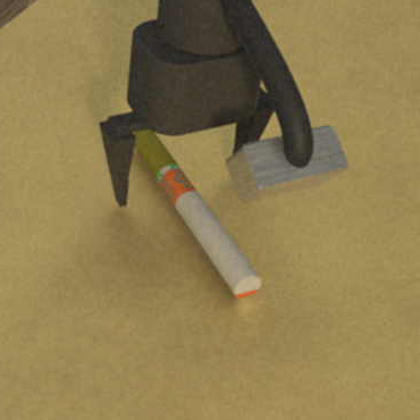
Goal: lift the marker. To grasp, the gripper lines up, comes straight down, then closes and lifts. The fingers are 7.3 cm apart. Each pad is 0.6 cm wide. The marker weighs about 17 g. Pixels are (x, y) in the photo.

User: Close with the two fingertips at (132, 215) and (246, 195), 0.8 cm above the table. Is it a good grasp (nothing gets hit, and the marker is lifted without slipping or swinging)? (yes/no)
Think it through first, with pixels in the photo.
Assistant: Way in: clear.
The fingers overlap it by 0.8 cm from their tips.
Width at the pads: 1.5 cm
Once gripped, the pads press on it about 5° from head-on.
Weight: about 17 g
Center of mass: (190, 204), 0.0 cm horizontally from the middle of where it's gripped
The pads can hold that.
Answer: yes
